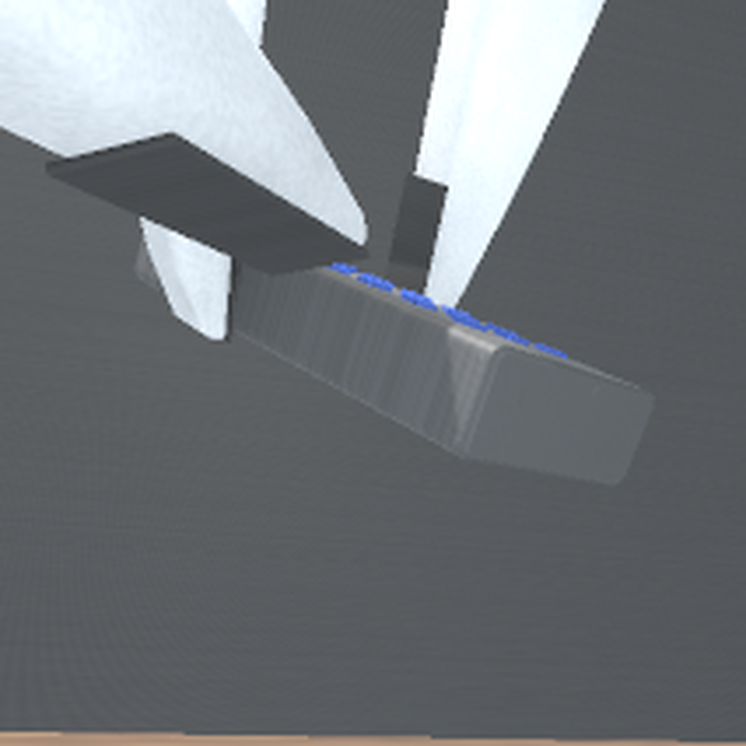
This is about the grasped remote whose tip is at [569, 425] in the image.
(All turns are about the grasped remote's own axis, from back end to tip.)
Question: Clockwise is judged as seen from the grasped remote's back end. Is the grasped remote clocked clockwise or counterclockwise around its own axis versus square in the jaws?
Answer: counterclockwise

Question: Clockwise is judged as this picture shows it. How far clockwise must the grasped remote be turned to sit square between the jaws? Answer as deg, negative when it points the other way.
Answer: -9
